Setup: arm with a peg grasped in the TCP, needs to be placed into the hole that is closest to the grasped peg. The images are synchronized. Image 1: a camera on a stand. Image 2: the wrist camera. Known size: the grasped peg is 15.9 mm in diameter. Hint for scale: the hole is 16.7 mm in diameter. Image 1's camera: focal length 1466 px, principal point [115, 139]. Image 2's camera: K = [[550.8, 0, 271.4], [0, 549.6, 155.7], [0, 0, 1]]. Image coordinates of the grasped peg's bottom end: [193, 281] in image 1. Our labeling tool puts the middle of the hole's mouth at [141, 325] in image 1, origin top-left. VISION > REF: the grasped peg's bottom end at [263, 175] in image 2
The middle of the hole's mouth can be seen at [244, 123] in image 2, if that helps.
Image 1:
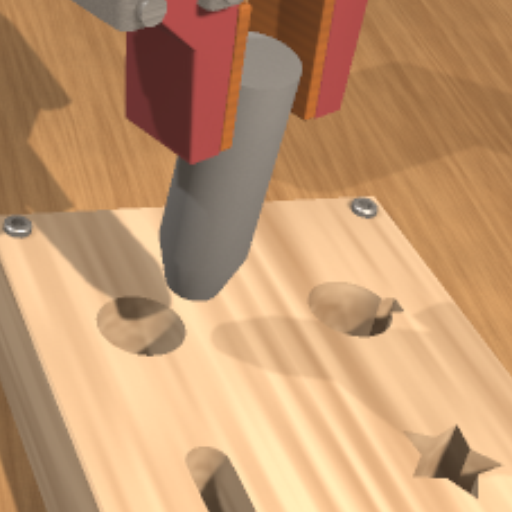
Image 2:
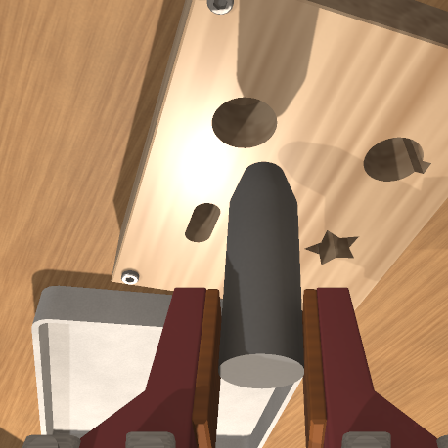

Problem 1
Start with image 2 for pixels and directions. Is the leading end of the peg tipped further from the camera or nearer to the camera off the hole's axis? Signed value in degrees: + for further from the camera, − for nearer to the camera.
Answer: -4
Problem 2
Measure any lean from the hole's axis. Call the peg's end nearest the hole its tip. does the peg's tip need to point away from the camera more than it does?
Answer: yes
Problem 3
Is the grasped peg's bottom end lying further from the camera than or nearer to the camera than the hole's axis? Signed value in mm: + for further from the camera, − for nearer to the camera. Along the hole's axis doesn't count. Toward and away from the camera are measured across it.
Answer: 6.0
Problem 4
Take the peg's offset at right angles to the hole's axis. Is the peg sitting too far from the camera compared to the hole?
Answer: Yes
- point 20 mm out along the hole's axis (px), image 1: [161, 238]
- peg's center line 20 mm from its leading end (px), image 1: [216, 196]
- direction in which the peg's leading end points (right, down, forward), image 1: [-0.16, 0.78, 0.60]
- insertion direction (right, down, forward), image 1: [-0.16, 0.83, 0.53]
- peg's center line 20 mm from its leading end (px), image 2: [263, 243]
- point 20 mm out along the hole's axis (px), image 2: [246, 178]
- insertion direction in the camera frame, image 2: [-0.06, -0.67, 0.74]
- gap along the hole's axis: 13.1 mm
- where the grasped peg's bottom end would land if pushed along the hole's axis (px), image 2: [261, 140]
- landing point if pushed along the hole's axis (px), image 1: [179, 337]
